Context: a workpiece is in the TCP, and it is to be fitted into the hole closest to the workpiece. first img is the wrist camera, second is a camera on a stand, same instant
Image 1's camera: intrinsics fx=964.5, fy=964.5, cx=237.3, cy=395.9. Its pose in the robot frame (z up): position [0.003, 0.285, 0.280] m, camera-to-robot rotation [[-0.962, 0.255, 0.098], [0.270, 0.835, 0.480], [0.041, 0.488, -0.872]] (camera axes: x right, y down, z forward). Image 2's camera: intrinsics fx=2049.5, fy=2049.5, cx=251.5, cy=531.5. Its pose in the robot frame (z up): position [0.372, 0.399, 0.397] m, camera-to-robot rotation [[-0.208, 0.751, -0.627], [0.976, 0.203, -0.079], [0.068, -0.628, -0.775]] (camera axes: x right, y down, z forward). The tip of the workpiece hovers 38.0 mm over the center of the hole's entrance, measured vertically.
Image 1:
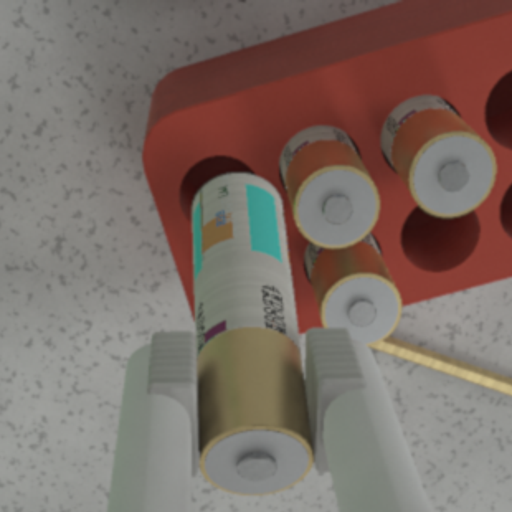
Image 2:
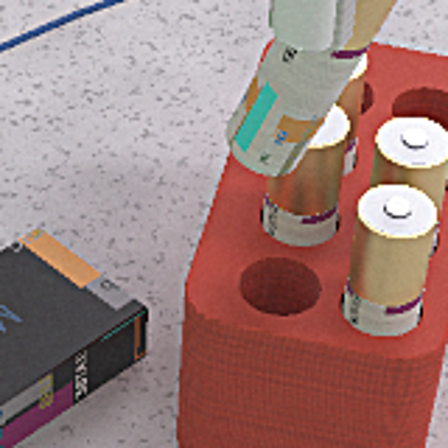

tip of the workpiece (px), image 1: [237, 209]
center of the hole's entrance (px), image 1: [220, 196]
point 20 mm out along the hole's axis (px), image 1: [222, 223]
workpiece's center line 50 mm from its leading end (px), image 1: [251, 393]
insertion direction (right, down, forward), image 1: [-0.04, -0.49, 0.87]
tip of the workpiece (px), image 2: [262, 144]
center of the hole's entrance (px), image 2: [279, 286]
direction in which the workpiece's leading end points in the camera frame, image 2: [-0.36, 0.47, 0.81]
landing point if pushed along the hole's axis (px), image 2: [251, 265]
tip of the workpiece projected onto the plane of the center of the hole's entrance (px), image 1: [230, 158]

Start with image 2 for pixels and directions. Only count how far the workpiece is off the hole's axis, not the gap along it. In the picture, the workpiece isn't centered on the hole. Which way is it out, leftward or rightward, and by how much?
Leftward, 7.4 mm

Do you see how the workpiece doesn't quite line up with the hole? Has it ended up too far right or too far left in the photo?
It's ended up too far left.

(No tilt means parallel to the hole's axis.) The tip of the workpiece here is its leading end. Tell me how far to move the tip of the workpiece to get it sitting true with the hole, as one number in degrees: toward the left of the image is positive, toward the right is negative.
-18°

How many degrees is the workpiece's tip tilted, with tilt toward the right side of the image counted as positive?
-18°

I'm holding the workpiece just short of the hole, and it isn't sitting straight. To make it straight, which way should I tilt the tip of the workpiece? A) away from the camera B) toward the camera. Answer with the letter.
B

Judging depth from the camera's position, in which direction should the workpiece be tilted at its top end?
Away from the camera's position

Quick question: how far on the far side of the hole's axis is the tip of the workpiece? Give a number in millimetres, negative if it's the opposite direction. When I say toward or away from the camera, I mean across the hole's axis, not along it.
6.0

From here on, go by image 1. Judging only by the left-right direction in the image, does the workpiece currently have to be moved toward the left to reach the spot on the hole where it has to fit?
Yes

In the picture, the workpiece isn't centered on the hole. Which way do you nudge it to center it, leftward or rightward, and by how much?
Leftward, 3.4 mm
